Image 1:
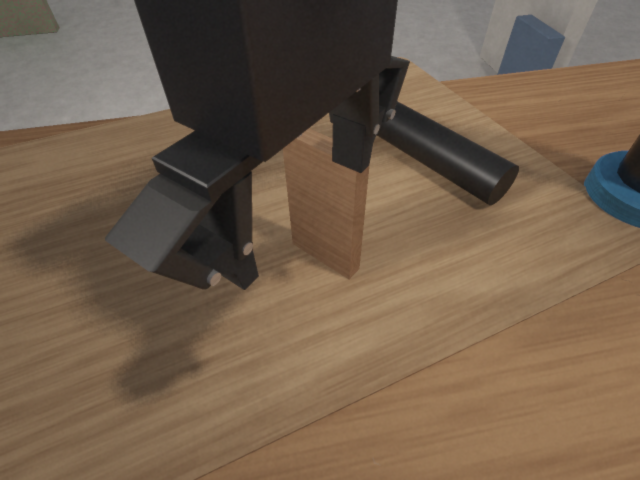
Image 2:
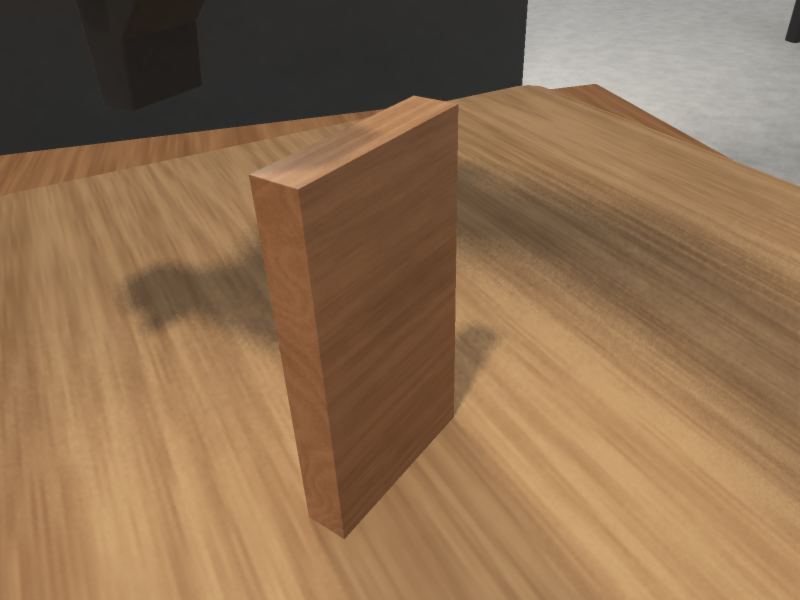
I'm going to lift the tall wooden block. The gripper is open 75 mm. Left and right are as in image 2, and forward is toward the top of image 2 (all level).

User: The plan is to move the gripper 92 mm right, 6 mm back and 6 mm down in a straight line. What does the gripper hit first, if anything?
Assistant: Nothing
